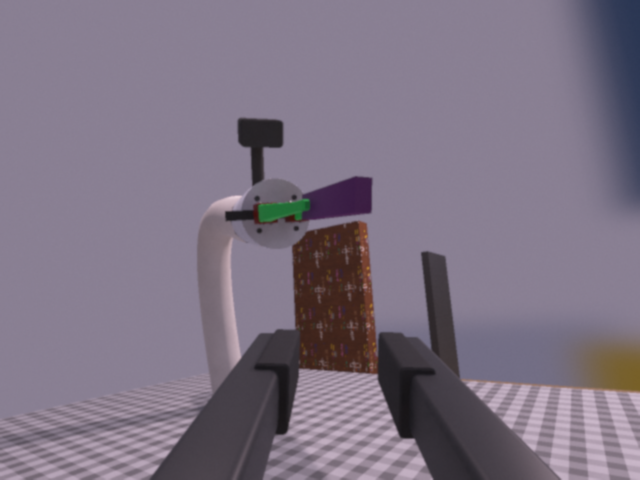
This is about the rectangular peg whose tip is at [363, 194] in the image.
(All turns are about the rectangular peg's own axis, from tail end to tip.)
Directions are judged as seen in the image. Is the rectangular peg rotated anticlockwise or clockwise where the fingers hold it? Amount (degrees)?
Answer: 5° clockwise
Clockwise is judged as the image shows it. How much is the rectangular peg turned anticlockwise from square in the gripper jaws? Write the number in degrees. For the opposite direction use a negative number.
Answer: -5
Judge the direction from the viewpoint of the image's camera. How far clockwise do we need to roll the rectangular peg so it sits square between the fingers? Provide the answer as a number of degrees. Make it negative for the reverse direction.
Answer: -5
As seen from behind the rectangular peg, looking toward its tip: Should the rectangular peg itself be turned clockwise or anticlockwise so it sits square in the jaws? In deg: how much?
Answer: 5° clockwise
